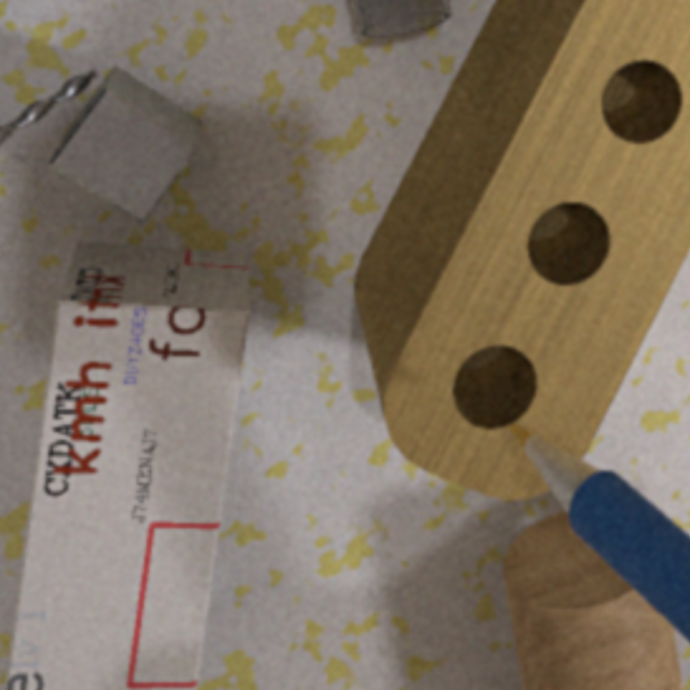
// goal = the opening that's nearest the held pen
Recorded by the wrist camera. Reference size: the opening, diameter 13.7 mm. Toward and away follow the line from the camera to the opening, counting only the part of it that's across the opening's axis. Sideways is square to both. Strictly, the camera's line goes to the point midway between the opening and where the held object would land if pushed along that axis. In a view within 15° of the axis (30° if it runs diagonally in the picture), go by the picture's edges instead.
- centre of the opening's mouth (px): [495, 387]
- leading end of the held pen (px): [512, 426]
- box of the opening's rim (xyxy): [452, 345, 537, 429]
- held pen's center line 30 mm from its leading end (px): [631, 534]
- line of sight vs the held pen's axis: 42.9 degrees
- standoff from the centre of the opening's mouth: 1.04 cm
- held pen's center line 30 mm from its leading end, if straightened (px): [562, 538]
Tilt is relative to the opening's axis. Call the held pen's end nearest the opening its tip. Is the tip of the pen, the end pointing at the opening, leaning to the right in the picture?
No
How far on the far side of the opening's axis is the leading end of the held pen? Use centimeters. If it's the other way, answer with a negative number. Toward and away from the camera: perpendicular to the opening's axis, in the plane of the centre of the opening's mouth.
+0.16
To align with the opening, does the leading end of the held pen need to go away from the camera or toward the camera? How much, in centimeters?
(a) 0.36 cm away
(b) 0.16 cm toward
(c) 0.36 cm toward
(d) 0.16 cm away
b
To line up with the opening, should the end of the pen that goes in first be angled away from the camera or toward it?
away
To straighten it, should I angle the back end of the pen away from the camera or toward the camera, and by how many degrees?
Toward the camera, 11.1 degrees
